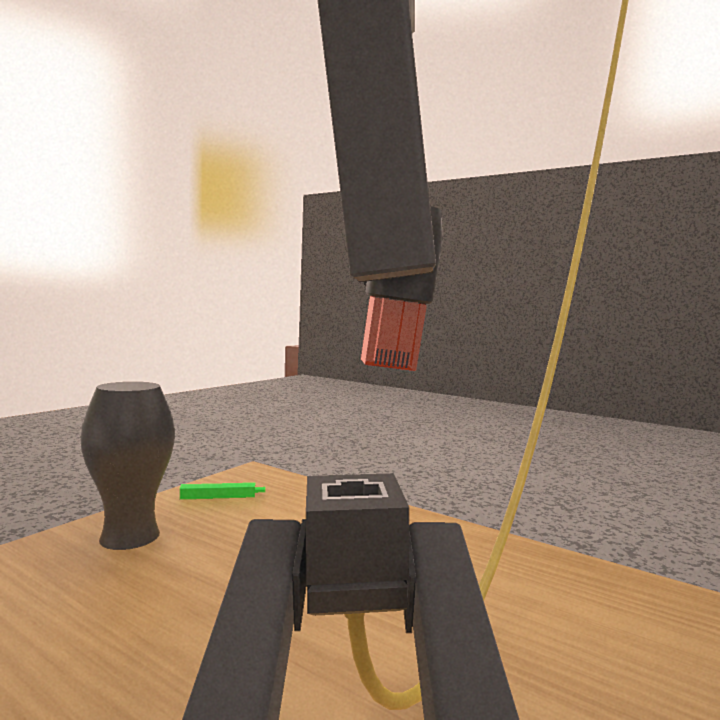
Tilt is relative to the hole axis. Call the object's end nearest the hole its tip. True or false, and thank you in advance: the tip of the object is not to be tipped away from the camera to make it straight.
True
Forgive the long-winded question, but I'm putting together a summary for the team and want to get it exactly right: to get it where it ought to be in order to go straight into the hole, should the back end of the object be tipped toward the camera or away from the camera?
Away
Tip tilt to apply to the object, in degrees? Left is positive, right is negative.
-8°
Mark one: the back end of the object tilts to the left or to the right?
right
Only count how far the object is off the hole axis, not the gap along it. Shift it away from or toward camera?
Toward
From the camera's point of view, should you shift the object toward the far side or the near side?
The near side
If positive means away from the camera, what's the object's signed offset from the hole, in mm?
+3.8 mm
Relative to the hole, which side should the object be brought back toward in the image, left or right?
Left
